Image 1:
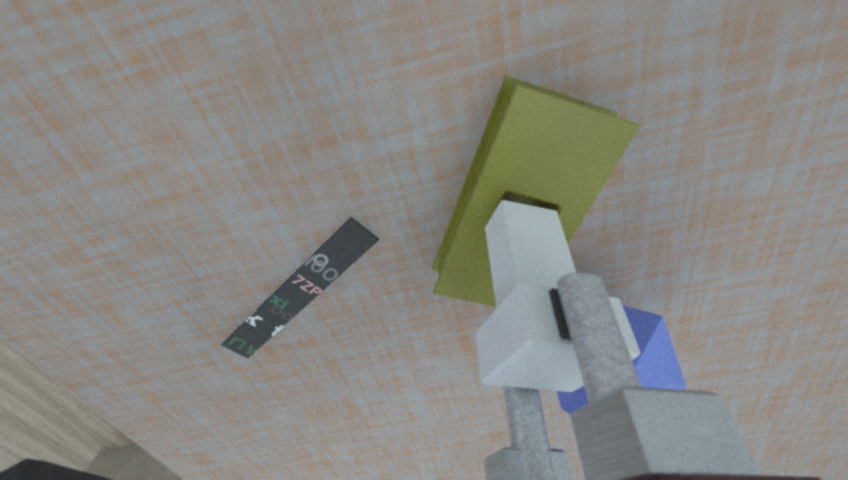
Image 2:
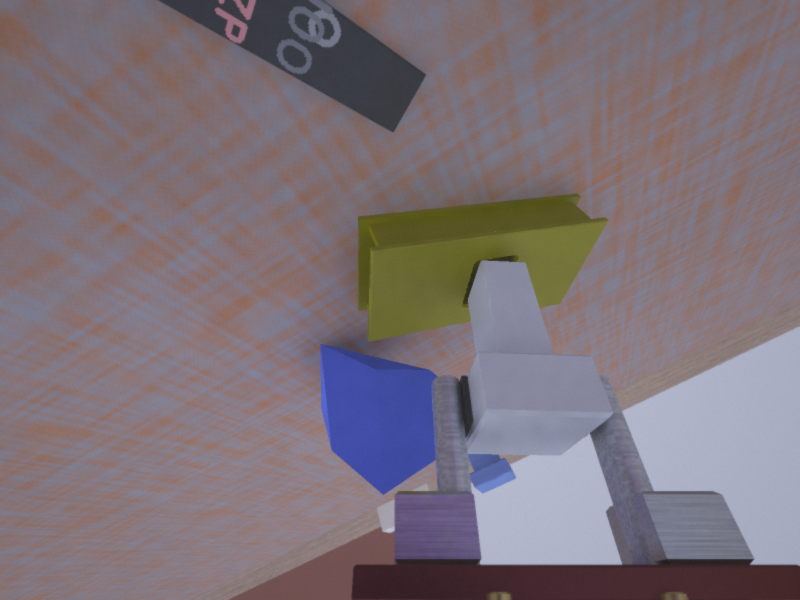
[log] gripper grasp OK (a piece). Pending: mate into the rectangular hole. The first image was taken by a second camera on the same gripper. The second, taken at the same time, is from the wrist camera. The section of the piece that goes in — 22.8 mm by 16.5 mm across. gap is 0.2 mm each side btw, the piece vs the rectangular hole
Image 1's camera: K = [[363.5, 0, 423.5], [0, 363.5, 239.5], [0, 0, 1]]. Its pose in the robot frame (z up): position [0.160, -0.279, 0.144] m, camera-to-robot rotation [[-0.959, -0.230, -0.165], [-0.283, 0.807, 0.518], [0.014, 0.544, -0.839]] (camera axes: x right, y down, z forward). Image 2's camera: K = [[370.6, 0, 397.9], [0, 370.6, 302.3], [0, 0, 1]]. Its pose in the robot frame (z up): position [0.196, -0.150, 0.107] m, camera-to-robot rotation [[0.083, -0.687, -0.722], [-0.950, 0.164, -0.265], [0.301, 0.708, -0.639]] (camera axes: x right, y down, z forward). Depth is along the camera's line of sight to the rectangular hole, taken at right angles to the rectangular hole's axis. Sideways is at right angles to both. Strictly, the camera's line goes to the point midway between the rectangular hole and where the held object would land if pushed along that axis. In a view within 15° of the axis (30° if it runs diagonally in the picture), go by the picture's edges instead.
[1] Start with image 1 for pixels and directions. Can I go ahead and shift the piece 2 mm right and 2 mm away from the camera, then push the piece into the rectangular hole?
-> No. Tilt the piece's back end 9 degrees right and 15 degrees towards the camera, pivoting on its tip. Then make that move, and push it straight in.
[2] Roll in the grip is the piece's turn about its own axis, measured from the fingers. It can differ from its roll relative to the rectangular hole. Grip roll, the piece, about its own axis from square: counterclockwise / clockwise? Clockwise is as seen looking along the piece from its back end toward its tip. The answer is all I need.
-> Clockwise
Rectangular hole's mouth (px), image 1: [524, 218]
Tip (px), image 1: [520, 220]
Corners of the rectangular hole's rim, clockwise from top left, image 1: [505, 192], [560, 207], [541, 242], [488, 228]
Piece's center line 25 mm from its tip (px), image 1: [532, 274]
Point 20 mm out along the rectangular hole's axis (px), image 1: [538, 246]
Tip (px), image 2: [495, 283]
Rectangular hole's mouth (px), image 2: [488, 282]
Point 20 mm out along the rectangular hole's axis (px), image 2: [514, 320]
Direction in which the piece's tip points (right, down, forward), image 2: [0.00, -0.77, 0.63]
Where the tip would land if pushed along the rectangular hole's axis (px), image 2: [491, 277]
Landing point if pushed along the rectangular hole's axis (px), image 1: [518, 216]
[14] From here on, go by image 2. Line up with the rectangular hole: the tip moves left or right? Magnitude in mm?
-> 2 mm left
